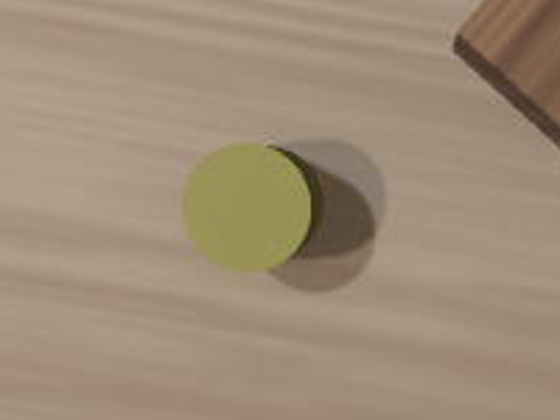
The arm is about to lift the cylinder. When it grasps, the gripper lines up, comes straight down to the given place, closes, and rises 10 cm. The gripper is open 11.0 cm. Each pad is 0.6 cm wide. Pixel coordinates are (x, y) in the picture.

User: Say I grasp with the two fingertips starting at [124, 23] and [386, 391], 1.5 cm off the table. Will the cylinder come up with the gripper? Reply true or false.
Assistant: true
